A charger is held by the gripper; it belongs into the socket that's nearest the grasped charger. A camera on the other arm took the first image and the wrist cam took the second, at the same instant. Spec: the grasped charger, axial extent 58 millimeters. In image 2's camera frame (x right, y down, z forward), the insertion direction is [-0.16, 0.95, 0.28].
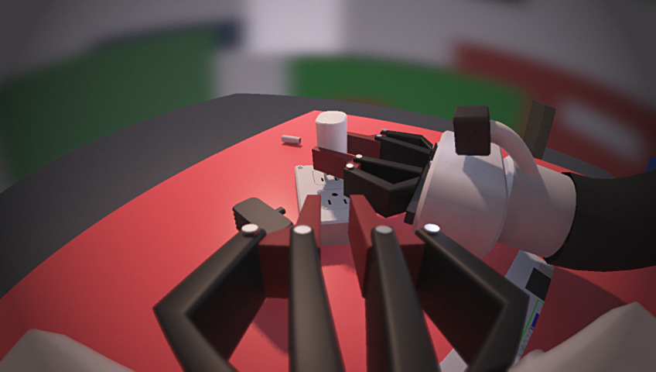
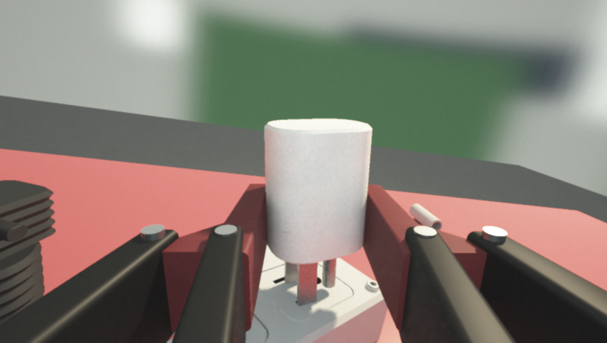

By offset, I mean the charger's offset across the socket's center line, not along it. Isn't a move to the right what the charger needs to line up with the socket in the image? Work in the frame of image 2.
No
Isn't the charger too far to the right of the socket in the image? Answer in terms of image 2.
Yes
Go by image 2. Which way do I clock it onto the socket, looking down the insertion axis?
Counterclockwise
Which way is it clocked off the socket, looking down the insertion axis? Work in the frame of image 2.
Clockwise
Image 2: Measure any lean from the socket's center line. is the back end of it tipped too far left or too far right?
left
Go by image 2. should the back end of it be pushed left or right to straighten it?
right
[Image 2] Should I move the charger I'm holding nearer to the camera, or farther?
I should move it farther.
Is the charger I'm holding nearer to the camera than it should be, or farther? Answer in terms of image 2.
It's nearer than it should be.
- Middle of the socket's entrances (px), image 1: (328, 176)
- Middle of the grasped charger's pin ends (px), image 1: (333, 174)
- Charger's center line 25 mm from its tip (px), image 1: (332, 151)
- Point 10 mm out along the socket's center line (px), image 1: (328, 167)
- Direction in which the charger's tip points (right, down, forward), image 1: [0.04, 0.81, 0.59]
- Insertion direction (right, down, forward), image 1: [-0.04, 0.87, 0.49]
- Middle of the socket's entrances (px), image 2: (303, 284)
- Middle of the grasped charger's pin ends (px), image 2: (313, 288)
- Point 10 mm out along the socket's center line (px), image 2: (307, 260)
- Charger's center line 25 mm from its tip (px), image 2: (315, 223)
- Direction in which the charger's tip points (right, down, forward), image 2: [-0.02, 0.96, 0.28]
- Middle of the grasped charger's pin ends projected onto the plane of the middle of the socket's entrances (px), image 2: (312, 292)
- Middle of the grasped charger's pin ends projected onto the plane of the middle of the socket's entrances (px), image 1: (333, 176)
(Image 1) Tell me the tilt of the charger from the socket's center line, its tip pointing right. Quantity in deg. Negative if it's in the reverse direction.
+4
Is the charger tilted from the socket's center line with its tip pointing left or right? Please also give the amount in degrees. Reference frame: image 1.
4 degrees right
